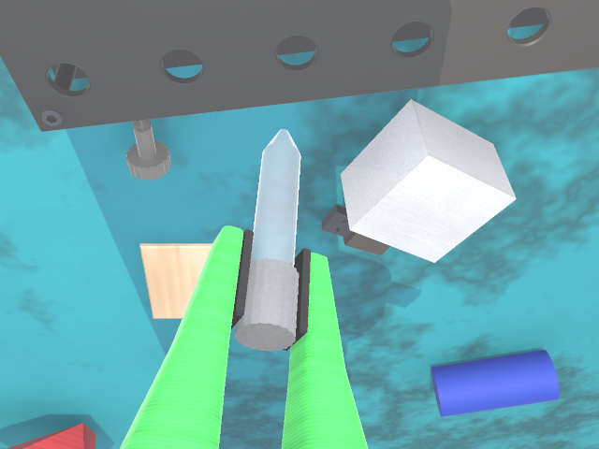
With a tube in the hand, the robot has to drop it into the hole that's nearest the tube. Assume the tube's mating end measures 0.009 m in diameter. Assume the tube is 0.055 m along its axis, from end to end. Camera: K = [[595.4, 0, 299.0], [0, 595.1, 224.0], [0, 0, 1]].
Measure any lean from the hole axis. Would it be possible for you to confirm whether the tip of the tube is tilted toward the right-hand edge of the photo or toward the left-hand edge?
It is tilted toward the right-hand edge.

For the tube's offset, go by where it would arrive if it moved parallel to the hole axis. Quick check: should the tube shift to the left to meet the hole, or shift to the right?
It should shift to the right.

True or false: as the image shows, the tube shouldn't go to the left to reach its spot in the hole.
True

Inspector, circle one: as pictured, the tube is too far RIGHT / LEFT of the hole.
Left

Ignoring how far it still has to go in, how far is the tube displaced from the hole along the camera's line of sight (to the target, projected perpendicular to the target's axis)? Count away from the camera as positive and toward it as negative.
+5.8 mm

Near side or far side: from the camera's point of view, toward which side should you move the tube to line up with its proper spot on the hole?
Near side

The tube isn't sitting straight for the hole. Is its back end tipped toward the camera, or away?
Away

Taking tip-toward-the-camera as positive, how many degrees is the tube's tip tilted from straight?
2 degrees

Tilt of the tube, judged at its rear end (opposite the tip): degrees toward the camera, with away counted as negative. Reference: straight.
-2°
